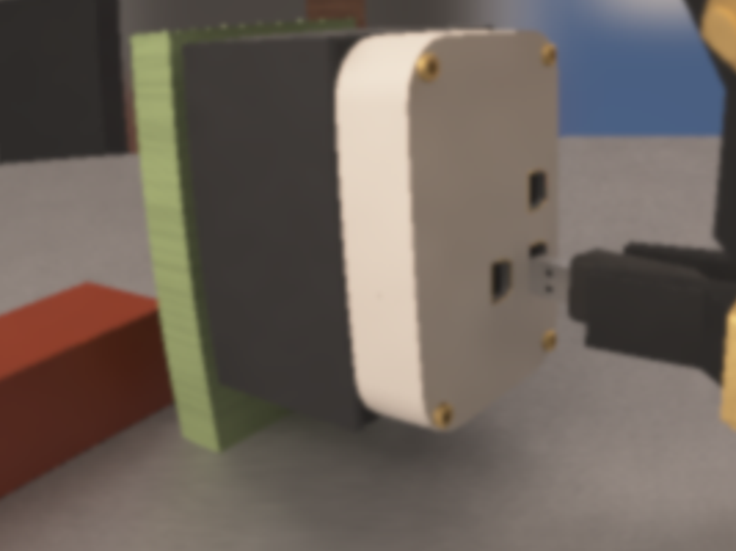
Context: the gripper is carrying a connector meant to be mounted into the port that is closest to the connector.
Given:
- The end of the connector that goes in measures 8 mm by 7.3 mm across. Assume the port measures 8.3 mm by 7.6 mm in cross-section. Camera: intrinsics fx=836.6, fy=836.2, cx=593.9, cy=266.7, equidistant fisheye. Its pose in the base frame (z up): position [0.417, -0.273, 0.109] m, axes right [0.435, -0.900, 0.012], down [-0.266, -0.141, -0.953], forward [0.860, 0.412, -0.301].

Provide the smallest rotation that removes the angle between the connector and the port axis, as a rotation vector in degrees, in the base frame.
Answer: [0, 0, 11]

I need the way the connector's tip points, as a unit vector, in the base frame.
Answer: [0.18, 0.98, 0.00]

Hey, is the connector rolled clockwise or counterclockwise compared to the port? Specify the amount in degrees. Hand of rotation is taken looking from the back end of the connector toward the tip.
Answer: Hard to tell from this view: probably between 11.0° clockwise and 25.0° counterclockwise. A closer look or another angle would help.

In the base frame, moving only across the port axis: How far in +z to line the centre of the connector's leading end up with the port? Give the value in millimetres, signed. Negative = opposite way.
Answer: 1.8

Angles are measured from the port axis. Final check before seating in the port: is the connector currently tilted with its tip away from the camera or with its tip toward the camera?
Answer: It is tilted with its tip 9.9° away from the camera.

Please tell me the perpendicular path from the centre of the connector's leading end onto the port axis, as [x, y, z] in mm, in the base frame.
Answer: [2.7, 0.0, 1.8]

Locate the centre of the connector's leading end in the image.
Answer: (539, 272)

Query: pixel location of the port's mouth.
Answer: (538, 260)

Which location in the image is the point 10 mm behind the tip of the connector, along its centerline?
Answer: (575, 281)

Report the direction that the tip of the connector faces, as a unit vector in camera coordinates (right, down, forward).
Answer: [-0.81, -0.19, 0.56]

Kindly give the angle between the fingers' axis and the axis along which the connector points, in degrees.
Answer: 15.0°

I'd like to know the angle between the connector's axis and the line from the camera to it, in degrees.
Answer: 52.3°

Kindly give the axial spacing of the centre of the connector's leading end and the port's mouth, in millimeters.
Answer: 1.9 mm

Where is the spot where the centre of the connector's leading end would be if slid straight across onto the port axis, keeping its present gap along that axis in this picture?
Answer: (545, 261)

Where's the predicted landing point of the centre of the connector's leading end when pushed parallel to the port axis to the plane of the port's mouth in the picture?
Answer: (532, 271)
